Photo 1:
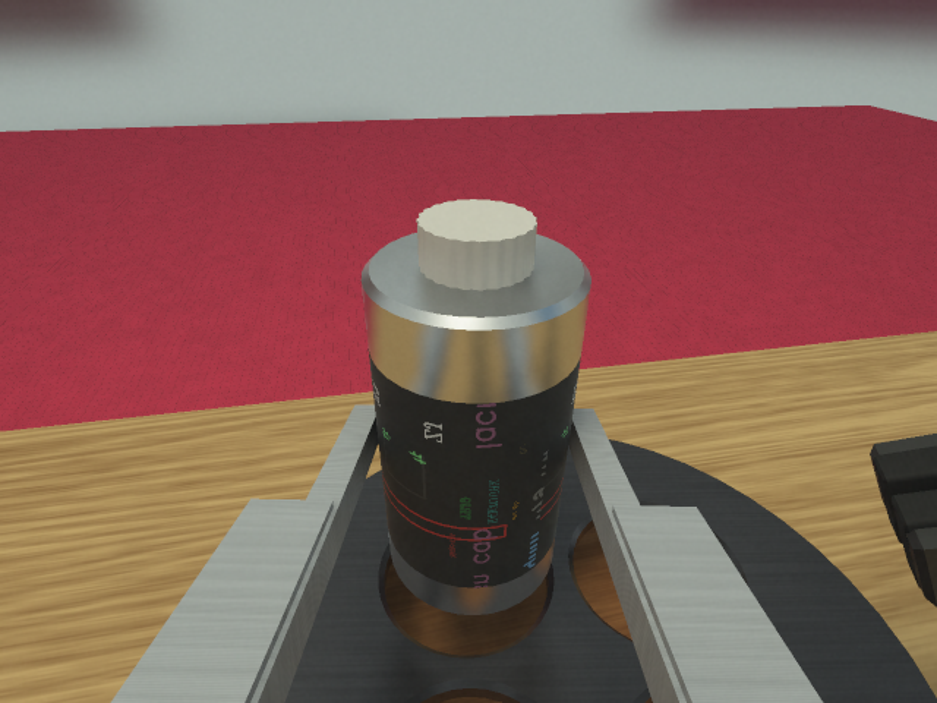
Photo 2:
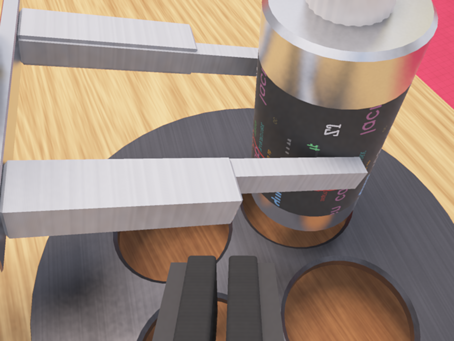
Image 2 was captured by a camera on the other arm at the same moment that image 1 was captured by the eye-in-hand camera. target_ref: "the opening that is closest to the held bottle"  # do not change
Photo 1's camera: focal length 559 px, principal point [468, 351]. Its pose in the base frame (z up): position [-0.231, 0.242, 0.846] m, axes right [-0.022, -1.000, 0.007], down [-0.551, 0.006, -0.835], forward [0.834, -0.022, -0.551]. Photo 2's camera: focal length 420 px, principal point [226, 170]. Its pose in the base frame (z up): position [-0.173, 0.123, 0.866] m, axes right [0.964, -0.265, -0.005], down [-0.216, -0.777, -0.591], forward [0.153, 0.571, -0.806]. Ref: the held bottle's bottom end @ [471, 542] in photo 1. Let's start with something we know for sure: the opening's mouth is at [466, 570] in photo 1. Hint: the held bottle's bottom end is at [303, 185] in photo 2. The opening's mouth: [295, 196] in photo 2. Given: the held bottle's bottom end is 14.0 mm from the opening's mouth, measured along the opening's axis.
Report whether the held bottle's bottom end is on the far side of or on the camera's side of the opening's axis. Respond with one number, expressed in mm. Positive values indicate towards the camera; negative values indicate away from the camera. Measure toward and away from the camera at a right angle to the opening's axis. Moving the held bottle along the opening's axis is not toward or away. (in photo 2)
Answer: 1
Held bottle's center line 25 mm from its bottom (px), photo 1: [472, 494]
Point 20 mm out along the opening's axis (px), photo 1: [466, 535]
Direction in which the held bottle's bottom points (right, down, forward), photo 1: [-0.01, 0.83, 0.55]
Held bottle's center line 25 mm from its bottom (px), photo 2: [310, 156]
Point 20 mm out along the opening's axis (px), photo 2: [300, 176]
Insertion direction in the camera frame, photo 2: [0.00, 0.59, 0.81]
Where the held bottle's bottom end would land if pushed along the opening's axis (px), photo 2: [299, 198]
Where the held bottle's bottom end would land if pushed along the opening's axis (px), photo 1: [471, 566]
